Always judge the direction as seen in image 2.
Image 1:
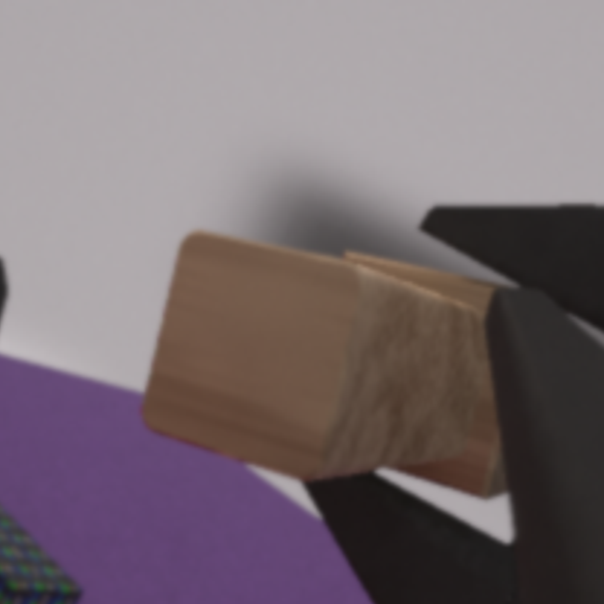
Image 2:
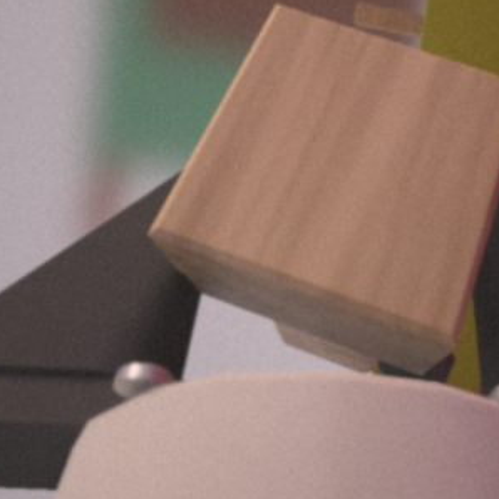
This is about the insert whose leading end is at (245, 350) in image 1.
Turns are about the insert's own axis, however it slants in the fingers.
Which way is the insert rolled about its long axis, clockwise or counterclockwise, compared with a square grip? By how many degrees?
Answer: 17 deg clockwise

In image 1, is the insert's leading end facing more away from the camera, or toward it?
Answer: Toward
